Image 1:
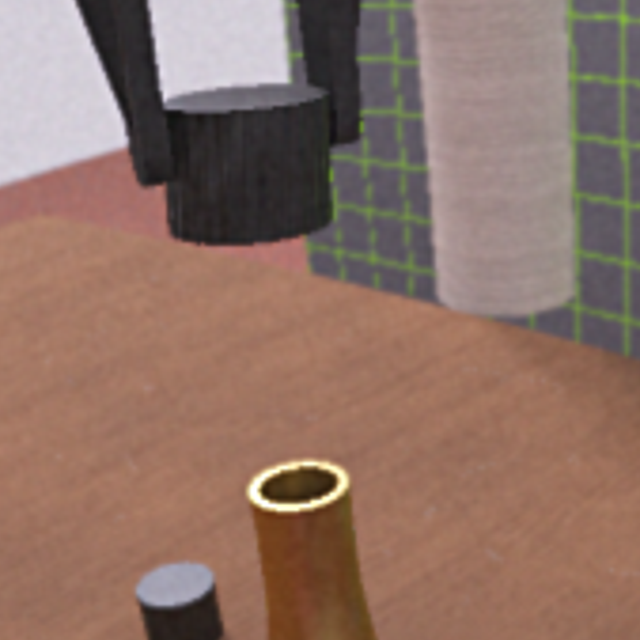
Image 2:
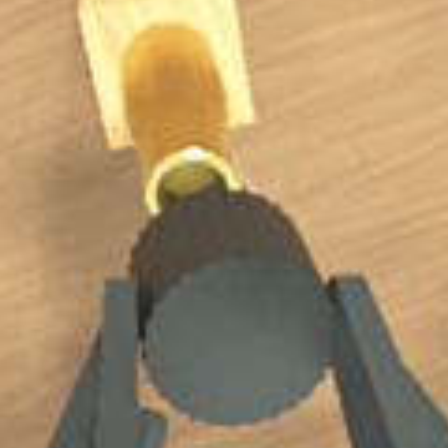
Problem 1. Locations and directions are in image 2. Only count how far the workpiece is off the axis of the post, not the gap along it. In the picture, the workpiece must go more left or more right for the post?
More left
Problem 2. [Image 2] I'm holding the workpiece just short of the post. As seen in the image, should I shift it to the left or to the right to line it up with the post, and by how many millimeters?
To the left, 1.3 mm
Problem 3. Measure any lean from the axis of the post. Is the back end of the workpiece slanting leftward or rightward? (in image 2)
It slants rightward.
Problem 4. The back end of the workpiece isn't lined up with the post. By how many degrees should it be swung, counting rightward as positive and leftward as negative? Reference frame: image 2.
-3°
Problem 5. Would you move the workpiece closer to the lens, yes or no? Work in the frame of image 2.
No
